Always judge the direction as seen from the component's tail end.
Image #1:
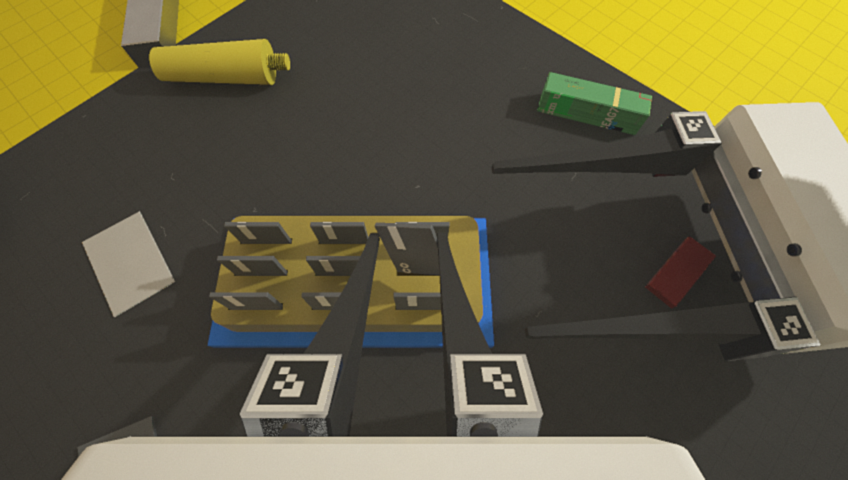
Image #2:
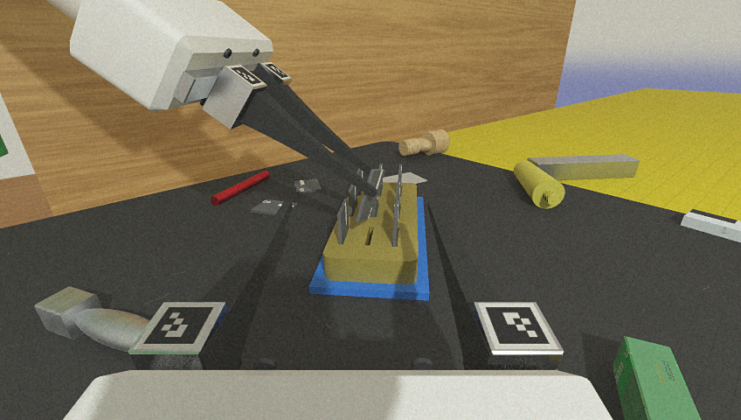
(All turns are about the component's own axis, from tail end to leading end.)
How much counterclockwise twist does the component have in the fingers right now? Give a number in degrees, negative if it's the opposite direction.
-16
